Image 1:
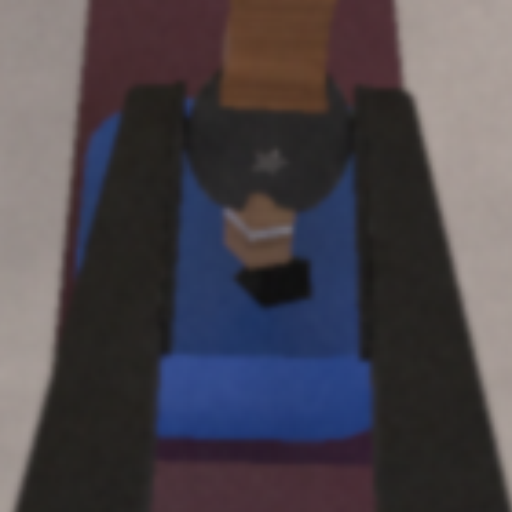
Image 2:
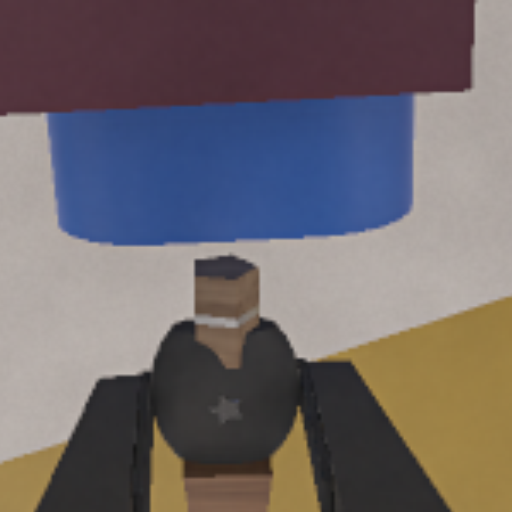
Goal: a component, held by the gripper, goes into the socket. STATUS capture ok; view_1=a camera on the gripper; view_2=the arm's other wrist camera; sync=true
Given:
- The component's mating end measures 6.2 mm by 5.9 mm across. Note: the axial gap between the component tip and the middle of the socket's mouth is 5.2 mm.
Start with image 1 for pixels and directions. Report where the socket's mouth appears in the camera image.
(275, 278)
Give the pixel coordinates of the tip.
(260, 246)
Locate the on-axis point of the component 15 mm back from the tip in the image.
(270, 117)
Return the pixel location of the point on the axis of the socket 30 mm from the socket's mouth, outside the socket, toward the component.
(288, 26)
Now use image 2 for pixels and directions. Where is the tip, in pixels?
(223, 267)
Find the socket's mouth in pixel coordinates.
(202, 208)
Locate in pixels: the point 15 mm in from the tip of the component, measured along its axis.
(225, 413)
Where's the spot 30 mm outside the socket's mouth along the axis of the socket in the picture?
(219, 502)
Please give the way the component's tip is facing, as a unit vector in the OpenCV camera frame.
[-0.02, -0.86, -0.51]
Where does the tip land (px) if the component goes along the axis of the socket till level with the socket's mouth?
(220, 210)
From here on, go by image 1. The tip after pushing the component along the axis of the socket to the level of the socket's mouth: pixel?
(258, 285)
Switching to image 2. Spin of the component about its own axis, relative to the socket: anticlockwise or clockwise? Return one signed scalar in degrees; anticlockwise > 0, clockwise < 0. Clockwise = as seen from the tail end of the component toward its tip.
-1
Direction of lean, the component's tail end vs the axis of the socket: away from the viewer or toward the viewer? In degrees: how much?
3° away
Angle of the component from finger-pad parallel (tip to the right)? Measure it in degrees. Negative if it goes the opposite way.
3
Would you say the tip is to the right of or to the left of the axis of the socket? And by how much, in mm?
1.6 mm right
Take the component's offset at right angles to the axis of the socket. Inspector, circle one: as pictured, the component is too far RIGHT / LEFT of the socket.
Right
